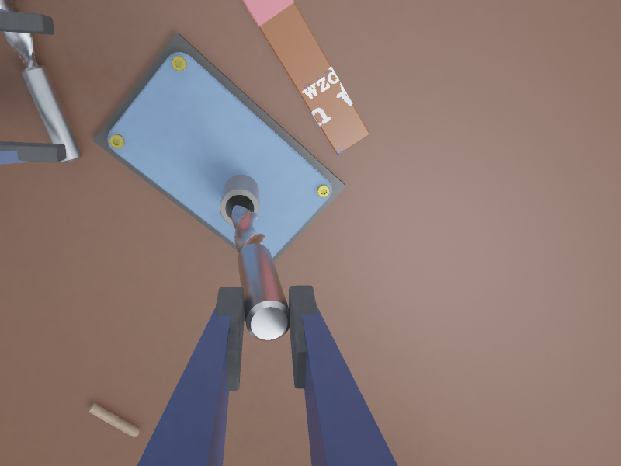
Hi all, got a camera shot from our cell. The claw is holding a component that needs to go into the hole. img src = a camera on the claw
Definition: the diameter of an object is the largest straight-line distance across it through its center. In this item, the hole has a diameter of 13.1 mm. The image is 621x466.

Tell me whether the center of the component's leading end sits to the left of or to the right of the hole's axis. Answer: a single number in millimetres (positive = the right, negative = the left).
2

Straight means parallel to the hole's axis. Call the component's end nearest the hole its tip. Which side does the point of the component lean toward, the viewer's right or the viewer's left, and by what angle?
The viewer's left, 4.6°

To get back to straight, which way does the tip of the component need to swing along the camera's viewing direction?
Toward the camera

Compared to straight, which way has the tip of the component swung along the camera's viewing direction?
Away from the camera

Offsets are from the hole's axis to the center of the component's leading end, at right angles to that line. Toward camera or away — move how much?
2 mm away from the camera.

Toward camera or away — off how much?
2 mm toward the camera.

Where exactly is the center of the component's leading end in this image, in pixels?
(244, 213)

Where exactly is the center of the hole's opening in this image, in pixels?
(239, 208)

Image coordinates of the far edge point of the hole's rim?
(238, 221)

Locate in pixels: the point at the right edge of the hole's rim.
(254, 209)

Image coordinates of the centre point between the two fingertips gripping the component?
(266, 302)

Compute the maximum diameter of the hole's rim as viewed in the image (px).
29 px

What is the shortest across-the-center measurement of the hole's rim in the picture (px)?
27 px

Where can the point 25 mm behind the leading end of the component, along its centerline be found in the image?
(248, 231)

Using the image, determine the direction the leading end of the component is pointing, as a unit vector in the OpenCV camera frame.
[-0.19, -0.31, 0.93]

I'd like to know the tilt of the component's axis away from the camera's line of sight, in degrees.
16.3°

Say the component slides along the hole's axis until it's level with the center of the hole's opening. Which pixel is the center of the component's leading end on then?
(244, 205)
